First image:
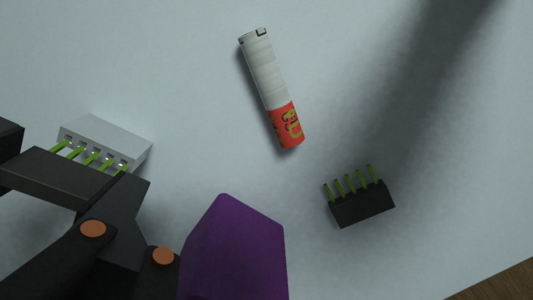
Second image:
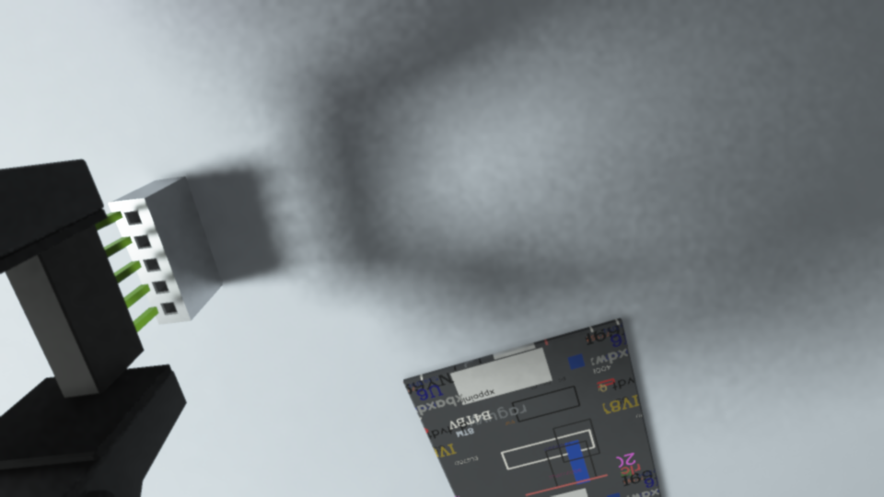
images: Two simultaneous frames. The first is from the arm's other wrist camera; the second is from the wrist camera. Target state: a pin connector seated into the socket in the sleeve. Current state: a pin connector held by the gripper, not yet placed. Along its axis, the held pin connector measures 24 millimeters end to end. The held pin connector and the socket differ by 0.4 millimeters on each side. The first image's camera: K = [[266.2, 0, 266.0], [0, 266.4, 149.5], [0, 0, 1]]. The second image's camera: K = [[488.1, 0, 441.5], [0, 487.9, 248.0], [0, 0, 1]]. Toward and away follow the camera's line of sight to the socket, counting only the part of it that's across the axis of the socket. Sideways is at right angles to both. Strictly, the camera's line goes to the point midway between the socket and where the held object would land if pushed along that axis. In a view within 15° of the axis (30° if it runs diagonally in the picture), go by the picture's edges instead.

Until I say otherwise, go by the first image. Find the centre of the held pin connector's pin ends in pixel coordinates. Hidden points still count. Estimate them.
(97, 154)
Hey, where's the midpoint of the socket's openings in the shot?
(96, 151)
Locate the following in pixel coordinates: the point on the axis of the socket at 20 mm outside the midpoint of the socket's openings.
(56, 178)
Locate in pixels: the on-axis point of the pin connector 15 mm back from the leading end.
(70, 176)
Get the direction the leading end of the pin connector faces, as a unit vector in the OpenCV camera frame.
[-0.02, -0.45, 0.89]
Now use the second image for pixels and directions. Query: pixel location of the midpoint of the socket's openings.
(151, 265)
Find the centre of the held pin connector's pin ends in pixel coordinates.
(136, 264)
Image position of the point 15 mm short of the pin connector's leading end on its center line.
(87, 297)
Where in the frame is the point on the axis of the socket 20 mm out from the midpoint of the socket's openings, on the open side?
(86, 316)
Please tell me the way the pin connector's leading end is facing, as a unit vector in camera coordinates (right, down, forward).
[-0.04, -0.34, 0.94]
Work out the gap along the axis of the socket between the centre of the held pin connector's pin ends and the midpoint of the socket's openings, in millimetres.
2.7
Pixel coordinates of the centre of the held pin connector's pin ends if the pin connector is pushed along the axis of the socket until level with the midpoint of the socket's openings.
(144, 258)
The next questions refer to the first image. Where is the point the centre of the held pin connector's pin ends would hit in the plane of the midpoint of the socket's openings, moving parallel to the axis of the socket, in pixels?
(101, 151)
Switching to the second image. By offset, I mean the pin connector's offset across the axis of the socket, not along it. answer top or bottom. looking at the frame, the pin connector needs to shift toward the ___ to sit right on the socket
bottom
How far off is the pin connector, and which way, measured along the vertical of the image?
1.9 mm toward the top
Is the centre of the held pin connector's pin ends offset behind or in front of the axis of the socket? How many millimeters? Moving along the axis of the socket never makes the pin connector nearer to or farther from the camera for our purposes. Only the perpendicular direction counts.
0.1 mm behind
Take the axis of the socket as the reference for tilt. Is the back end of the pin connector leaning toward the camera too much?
Yes
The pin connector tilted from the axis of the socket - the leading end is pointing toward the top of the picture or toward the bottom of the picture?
down
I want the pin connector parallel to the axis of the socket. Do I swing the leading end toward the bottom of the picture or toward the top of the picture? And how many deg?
2° up
